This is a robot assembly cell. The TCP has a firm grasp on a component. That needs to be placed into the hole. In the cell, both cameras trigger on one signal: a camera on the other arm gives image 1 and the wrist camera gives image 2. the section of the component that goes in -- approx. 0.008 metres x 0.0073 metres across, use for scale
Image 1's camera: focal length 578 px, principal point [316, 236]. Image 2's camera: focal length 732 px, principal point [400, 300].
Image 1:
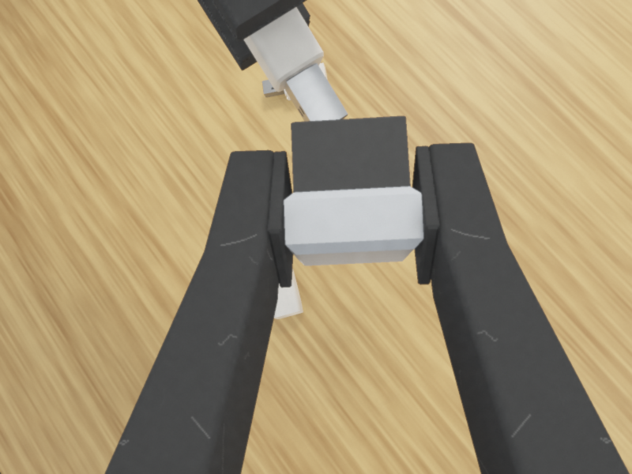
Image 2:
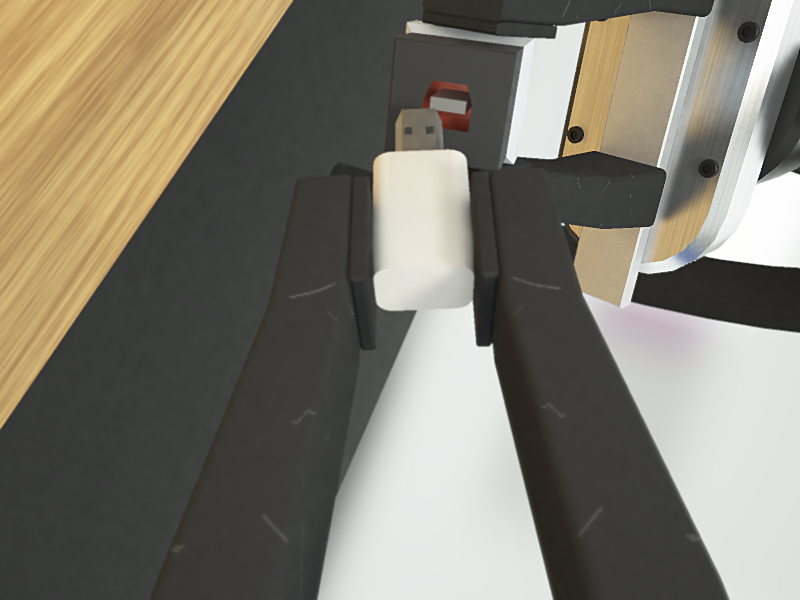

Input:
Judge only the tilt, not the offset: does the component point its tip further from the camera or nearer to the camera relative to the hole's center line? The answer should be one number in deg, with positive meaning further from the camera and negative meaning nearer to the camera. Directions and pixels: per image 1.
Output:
18
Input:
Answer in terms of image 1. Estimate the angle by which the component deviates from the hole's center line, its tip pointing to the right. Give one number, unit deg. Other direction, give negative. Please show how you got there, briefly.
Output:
Tip at [331, 126]
20 mm back along its center line: [278, 39]
If it were straight, that would be at [327, 34]
The difference has a component of 47.2 px to the left
At about 4.89 px/mm, that's 47.2 / 4.89 = 9.7 mm
Its tail end leans asin(9.7 / 20) = 29° that way, so its tip points to the right
Answer: 29
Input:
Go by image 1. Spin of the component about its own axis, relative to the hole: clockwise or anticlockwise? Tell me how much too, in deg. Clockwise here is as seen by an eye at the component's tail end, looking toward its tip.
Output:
5° anticlockwise
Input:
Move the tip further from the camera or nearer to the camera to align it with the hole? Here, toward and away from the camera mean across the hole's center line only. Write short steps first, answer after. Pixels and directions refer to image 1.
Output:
Image 1: tip at [331, 126], hole at [348, 136]
Image 2: tip at [418, 124], hole at [447, 106]
Let g be the gap along the axis, d the offset away from image 1's camera, and s the offset to the right in image 1
s ≈ -3.2 mm
In image 1 it looks 2.3 mm out along the axis: 0.95 g - 0.31 d = 2.3
In image 2 it looks 5.7 mm out along the axis: 0.23 g + 0.68 d - 0.69 s = 5.7
Solving: g = 3.7 mm, d = 3.9 mm
Answer: Nearer
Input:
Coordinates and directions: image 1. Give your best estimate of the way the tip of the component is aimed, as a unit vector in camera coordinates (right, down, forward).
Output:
[0.53, 0.84, 0.12]
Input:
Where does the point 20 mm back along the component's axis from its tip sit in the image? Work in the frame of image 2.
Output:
[421, 209]
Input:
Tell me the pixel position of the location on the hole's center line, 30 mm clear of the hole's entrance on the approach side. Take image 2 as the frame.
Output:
[406, 138]
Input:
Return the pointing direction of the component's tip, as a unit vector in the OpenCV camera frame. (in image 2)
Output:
[-0.01, -0.81, 0.59]
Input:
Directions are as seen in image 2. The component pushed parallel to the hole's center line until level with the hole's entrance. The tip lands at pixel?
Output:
[423, 121]
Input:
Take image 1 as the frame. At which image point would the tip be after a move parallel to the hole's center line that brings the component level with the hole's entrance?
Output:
[332, 143]
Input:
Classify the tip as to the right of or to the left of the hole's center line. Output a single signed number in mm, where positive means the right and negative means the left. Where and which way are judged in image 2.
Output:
-4.2
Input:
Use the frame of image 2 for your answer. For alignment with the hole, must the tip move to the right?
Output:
Yes
